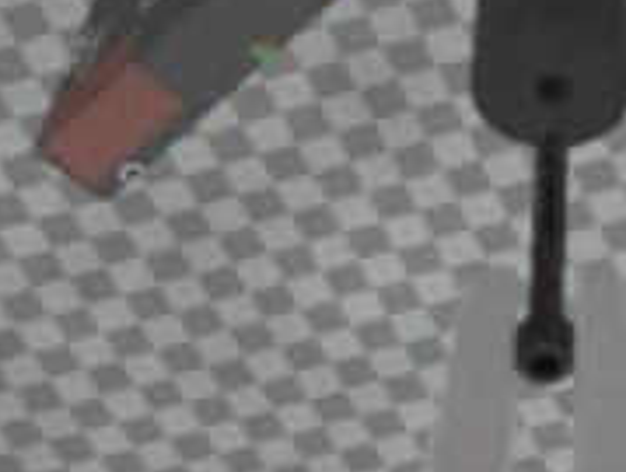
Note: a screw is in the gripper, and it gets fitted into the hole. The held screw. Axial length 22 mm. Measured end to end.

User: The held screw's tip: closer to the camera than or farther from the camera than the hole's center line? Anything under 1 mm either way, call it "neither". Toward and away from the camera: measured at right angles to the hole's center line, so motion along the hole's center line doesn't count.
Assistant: farther
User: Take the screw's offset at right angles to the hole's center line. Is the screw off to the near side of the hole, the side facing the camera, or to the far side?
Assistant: far
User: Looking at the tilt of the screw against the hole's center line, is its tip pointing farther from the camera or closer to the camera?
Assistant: farther
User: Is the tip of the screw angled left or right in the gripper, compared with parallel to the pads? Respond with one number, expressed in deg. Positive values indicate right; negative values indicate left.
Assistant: 0.0
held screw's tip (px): (551, 143)
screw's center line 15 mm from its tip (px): (547, 284)
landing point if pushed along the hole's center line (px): (552, 107)
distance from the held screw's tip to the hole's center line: 2.1 mm
